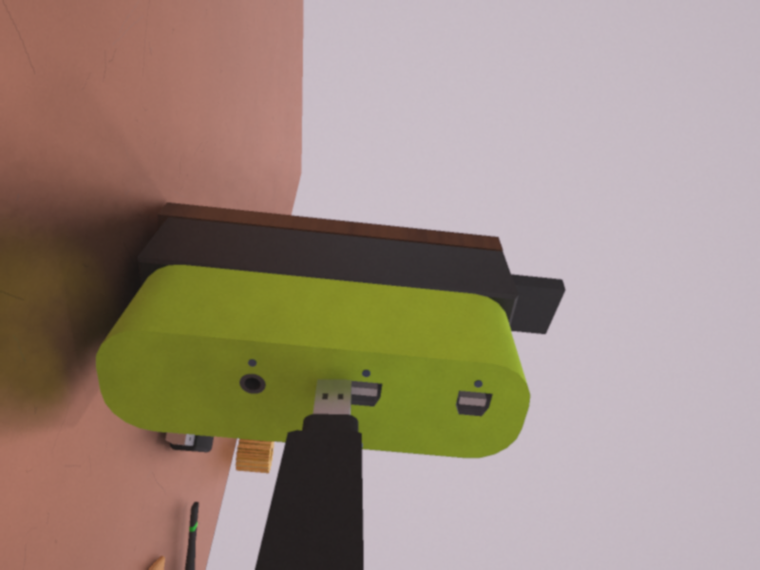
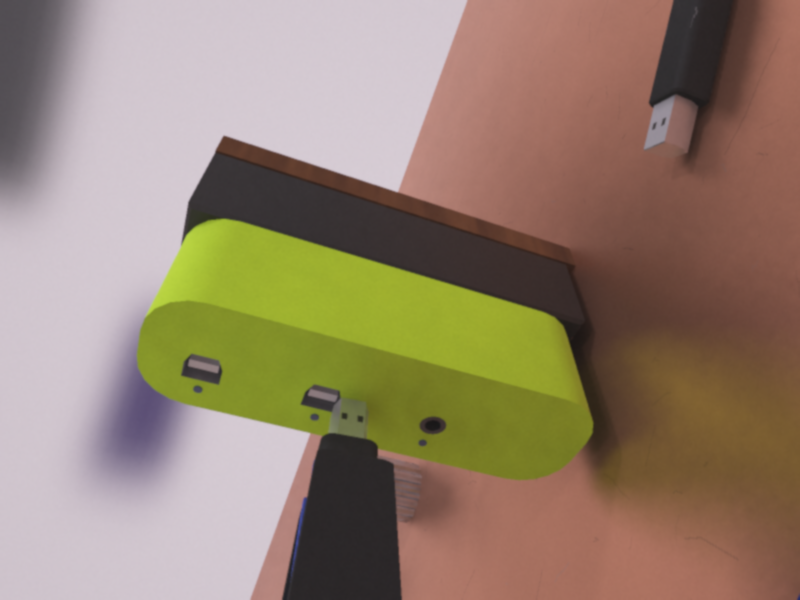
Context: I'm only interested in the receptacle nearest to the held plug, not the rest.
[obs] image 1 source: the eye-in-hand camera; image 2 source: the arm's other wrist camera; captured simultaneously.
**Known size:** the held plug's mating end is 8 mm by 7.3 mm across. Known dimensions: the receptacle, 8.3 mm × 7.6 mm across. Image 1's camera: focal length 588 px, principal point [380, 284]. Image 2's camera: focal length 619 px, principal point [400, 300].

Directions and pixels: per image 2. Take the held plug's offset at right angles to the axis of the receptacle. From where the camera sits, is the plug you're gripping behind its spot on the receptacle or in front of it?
Behind
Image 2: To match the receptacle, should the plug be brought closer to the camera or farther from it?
Closer
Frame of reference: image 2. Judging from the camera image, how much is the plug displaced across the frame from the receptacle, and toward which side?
6.6 mm toward the right
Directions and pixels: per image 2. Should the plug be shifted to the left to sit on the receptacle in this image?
Yes
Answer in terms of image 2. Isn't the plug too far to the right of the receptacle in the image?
Yes
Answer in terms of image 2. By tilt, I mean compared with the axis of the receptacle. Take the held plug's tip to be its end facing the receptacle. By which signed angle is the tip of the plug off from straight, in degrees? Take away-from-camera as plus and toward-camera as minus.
+4°
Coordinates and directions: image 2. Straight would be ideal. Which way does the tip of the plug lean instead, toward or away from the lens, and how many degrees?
Away from the lens, 4°
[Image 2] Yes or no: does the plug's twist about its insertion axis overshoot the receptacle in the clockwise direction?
No
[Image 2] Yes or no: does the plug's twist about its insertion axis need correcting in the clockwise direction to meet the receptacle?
Yes
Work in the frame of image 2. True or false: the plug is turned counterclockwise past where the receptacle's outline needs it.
True
